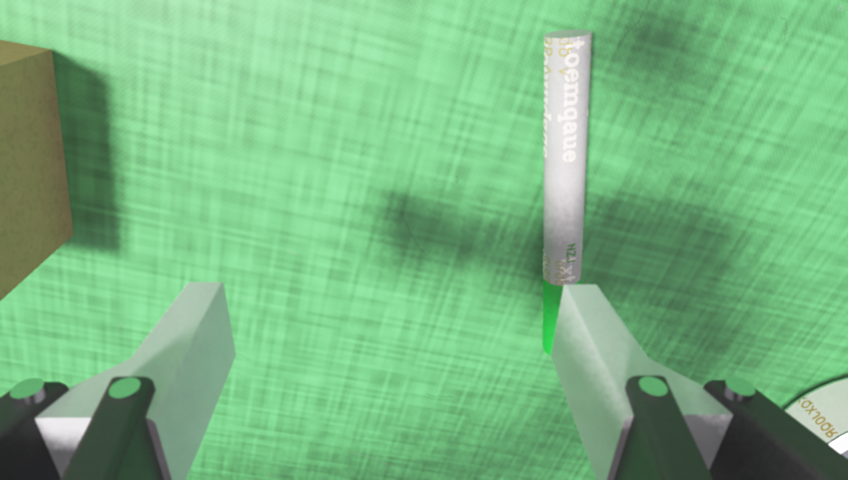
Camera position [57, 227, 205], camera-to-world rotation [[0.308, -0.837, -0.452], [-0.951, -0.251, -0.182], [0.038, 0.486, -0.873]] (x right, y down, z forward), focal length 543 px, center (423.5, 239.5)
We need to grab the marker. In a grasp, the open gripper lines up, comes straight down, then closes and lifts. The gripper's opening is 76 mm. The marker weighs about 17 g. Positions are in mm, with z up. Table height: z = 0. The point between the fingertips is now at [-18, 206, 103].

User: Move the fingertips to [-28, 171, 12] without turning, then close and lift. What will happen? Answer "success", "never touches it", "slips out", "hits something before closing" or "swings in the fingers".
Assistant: hits something before closing
